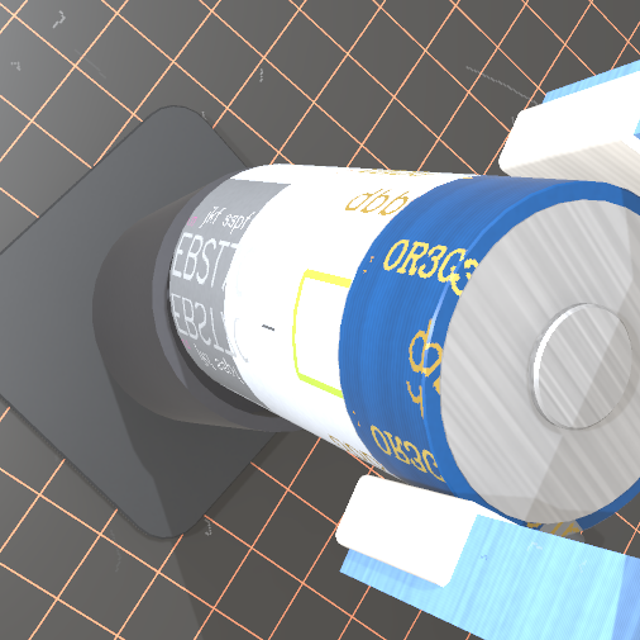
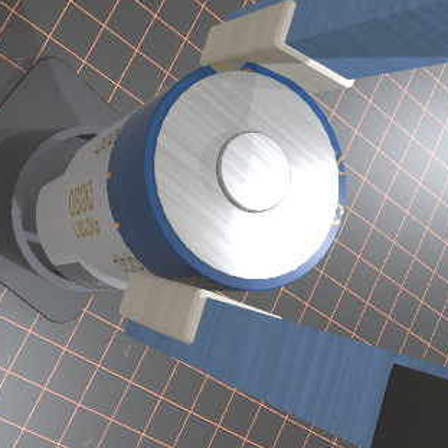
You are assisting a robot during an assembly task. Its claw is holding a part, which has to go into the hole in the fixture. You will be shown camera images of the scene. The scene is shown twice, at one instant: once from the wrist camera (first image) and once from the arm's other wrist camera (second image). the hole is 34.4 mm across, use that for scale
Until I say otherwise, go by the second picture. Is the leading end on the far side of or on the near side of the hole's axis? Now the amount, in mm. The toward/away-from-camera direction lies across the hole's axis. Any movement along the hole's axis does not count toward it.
2.3 mm to the far side
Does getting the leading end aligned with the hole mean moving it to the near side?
yes
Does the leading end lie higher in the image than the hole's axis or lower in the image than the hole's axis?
lower
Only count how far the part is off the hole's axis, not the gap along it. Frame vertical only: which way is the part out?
Toward the bottom
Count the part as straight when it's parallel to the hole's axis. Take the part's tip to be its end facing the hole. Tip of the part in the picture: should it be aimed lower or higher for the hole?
higher
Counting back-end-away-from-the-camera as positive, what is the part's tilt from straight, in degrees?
-7.1 degrees
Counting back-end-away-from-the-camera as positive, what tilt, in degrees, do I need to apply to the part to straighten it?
7.1 degrees
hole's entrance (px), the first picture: (281, 298)
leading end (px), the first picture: (279, 282)
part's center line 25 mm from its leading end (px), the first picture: (370, 308)
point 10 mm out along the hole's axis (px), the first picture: (310, 293)
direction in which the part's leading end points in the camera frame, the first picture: [-0.47, -0.17, 0.86]
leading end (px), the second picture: (106, 217)
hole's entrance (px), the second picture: (92, 208)
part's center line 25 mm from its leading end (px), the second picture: (149, 203)
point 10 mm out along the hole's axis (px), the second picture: (110, 212)
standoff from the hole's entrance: 3.4 mm
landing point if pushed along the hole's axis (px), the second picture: (100, 216)
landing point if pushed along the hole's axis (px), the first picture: (270, 284)
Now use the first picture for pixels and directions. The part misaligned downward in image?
No
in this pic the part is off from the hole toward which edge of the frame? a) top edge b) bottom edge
a
